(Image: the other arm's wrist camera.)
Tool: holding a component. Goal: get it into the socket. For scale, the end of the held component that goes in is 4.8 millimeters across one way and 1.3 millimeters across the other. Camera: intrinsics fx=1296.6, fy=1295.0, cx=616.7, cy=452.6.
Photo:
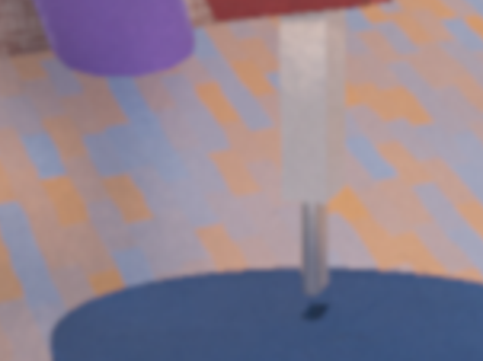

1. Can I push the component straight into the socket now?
Yes. It's lined up and straight, so slide it straight in.
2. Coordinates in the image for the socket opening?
(315, 311)
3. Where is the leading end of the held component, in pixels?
(315, 287)
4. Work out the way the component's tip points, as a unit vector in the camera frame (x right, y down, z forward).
[-0.08, 0.93, 0.35]
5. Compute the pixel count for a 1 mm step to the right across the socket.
13.6
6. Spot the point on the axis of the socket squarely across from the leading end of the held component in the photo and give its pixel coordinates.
(315, 287)
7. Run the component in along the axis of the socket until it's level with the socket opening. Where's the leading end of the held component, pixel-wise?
(315, 311)
